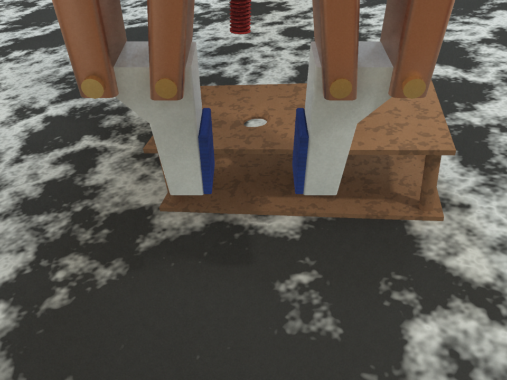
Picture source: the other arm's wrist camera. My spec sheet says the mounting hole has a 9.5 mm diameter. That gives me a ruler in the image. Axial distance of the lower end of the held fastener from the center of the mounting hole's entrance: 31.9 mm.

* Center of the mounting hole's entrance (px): (254, 119)
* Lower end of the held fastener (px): (240, 31)
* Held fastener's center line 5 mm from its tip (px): (240, 17)
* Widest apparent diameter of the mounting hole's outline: 24 px
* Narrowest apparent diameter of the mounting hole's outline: 11 px
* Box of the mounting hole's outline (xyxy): [242, 114, 267, 125]
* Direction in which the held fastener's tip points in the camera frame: [-0.02, 0.84, 0.54]
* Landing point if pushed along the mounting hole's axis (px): (249, 110)
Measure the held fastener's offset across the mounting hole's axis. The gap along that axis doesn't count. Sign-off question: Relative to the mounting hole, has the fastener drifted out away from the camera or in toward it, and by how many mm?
Out away from the camera, 9 mm
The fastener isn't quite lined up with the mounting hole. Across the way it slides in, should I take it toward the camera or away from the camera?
toward
